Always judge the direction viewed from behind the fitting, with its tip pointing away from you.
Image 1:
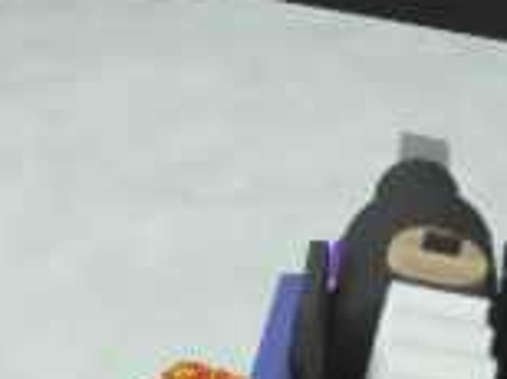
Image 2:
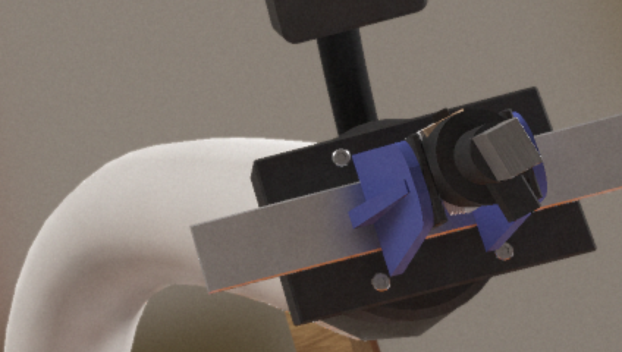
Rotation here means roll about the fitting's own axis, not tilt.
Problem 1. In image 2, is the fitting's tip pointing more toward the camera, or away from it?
Toward
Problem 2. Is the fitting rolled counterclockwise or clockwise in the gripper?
Clockwise
